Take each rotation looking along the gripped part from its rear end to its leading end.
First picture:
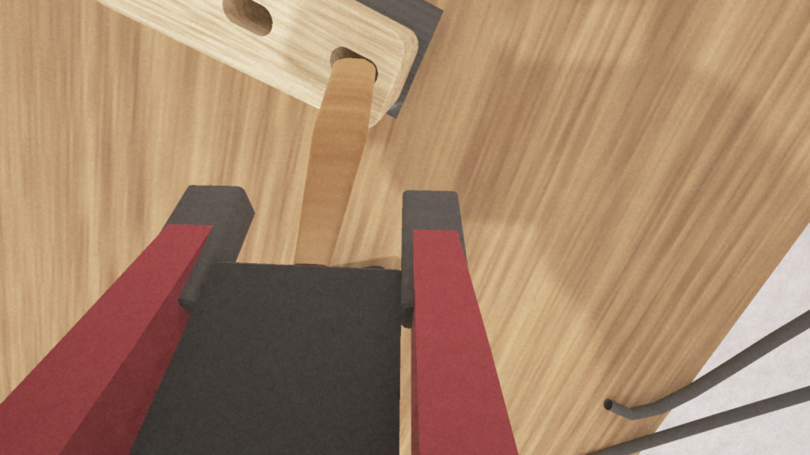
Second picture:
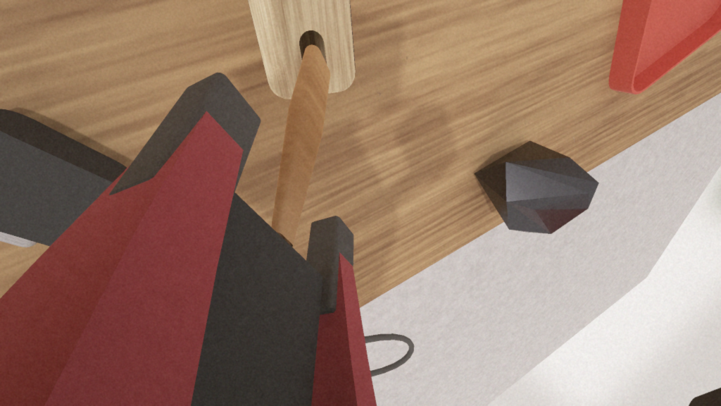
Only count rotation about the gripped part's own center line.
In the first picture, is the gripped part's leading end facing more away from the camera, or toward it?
away
